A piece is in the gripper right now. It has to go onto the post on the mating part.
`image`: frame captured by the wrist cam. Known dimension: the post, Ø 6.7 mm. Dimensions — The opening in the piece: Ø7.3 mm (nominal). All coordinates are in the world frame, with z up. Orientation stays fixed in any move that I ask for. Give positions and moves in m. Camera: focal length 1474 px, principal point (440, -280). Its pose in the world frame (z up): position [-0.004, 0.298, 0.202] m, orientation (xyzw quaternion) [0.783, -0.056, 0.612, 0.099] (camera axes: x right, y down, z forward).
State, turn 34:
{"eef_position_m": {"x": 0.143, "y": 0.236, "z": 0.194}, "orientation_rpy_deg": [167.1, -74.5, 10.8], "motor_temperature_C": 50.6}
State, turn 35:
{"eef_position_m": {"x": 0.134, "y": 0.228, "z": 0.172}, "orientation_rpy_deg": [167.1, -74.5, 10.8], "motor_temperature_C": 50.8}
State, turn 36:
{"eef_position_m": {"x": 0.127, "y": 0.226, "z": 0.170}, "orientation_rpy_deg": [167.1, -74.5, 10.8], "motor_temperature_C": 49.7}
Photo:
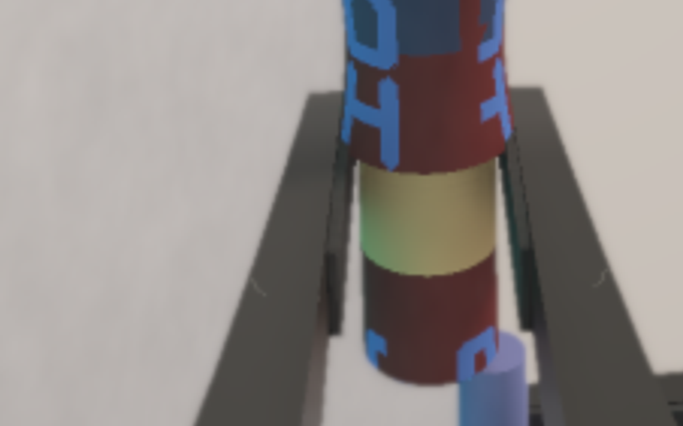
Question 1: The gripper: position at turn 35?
{"x": 0.134, "y": 0.228, "z": 0.172}

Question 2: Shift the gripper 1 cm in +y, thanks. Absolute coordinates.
{"x": 0.127, "y": 0.236, "z": 0.170}
